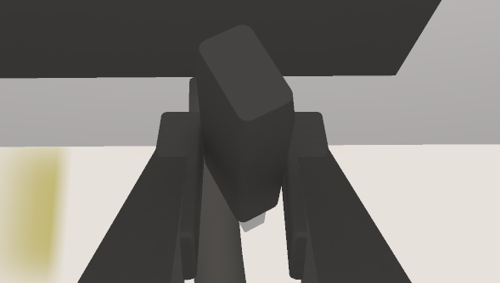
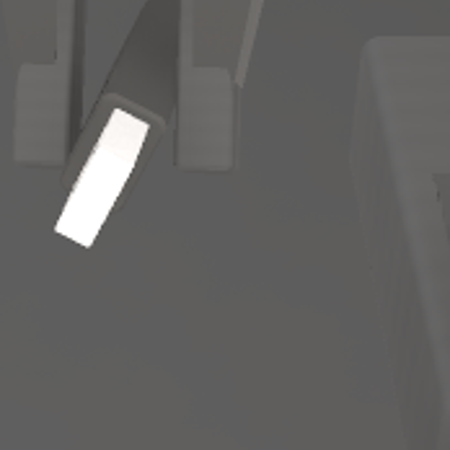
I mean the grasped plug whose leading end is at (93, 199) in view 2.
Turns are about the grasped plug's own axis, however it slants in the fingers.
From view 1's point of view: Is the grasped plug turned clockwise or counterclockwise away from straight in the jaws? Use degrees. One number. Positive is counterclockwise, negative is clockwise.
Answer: 28
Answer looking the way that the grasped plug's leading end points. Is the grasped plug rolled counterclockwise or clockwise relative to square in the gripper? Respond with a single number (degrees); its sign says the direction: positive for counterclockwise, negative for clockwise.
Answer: 28
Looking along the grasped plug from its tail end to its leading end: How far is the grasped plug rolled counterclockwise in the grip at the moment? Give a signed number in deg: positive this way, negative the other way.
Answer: 28
